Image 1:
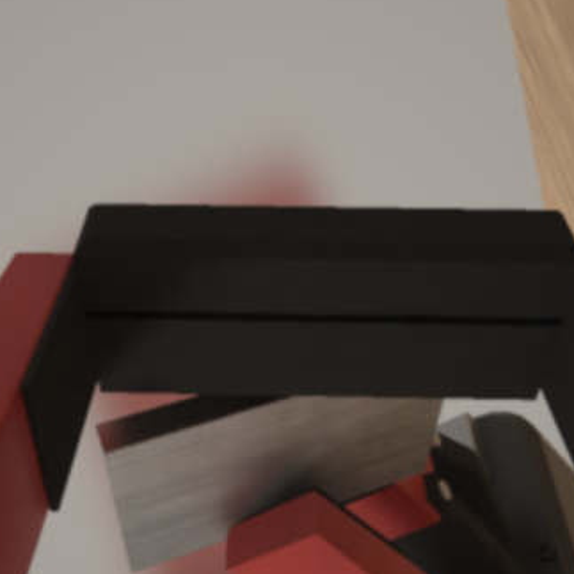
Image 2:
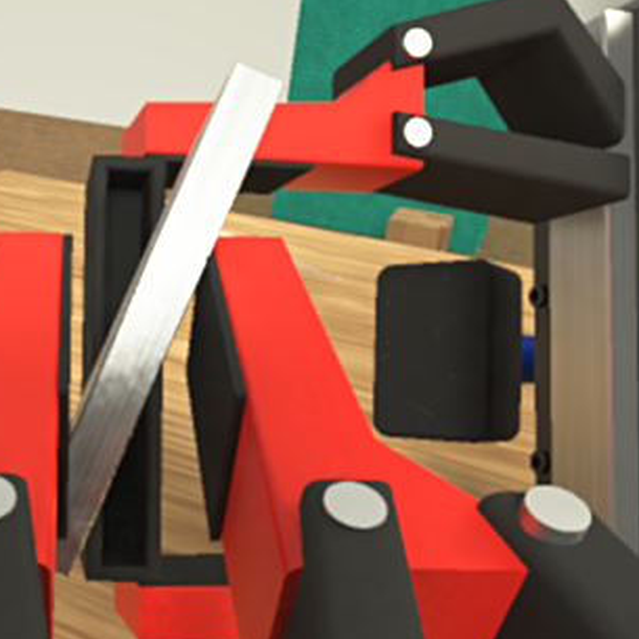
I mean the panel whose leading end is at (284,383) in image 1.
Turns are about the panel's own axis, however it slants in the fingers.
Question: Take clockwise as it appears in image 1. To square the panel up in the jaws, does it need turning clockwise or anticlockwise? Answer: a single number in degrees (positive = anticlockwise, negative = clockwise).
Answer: -23
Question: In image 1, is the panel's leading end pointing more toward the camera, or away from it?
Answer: toward
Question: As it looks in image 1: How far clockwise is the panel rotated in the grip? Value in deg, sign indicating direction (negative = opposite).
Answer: -23
